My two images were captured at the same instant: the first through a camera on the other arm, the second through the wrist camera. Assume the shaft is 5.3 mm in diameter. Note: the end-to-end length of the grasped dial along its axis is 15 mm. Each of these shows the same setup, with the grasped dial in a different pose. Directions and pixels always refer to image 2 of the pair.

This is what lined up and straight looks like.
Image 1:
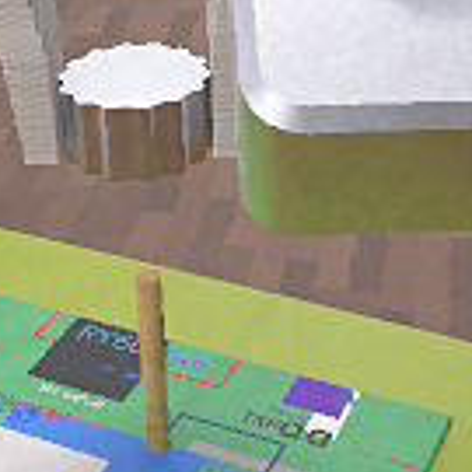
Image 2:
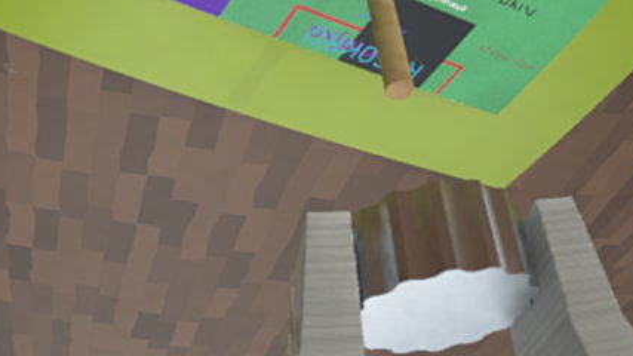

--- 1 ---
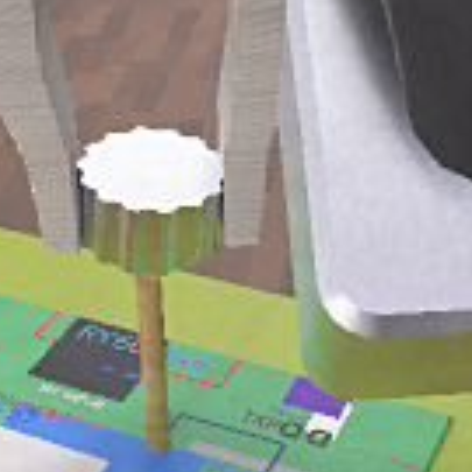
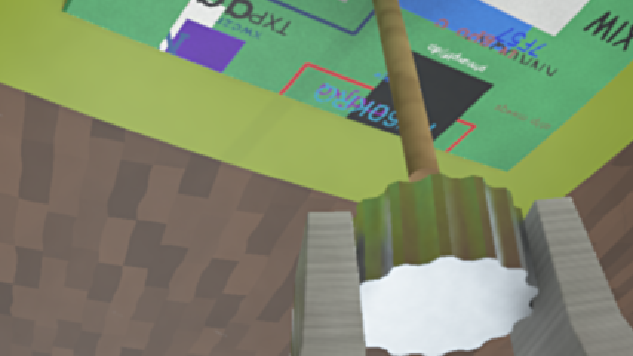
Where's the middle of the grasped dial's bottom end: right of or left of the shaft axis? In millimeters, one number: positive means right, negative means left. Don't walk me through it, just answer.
-0.5
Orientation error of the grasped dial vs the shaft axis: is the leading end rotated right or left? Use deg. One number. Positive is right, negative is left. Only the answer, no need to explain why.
3.9
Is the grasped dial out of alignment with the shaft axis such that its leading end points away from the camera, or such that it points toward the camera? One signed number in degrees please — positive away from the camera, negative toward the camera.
6.4
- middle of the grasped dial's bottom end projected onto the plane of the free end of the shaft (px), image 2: (420, 172)
